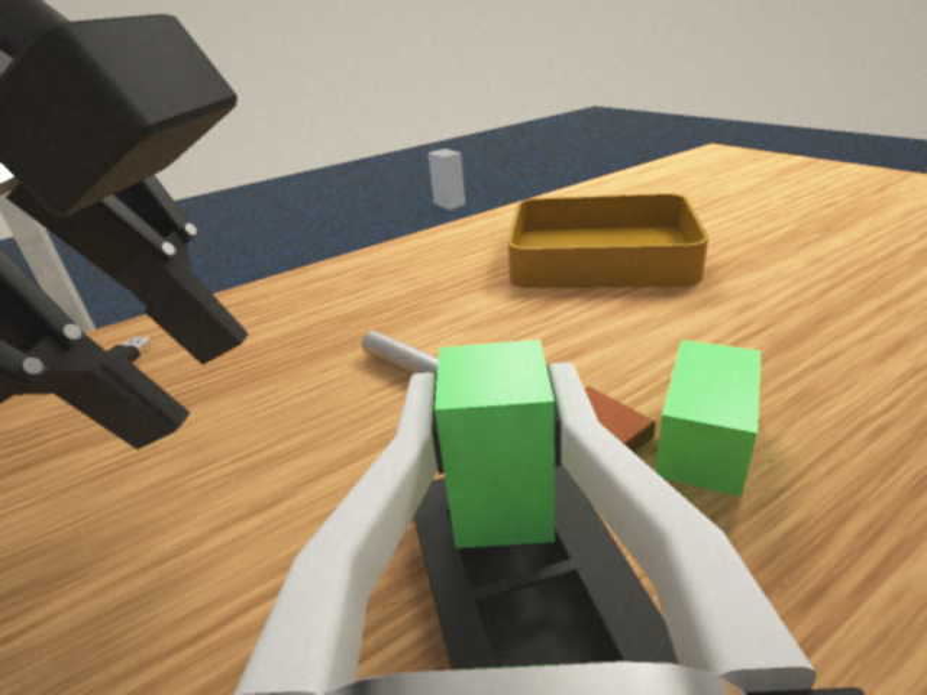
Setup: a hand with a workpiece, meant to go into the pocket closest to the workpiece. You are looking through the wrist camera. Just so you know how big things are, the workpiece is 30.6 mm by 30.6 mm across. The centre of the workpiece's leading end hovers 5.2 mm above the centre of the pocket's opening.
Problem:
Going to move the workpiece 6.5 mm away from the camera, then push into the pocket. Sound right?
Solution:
No. That move goes the wrong way. Twist the workpiece 15° counterclockwise, as seen from its top. Shift the workpiece 6.5 mm towards the camera. Then slide it straight in.

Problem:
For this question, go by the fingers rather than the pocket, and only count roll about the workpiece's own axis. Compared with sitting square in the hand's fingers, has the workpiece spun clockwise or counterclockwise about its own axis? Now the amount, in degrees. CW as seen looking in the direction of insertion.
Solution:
0°
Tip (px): (502,506)
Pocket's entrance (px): (505,533)
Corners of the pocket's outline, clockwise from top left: (446,510), (533,486), (571,559), (471,588)
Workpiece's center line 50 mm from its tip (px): (492,383)
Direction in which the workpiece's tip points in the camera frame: [0.09, 0.85, 0.52]
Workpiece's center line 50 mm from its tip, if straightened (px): (492,383)
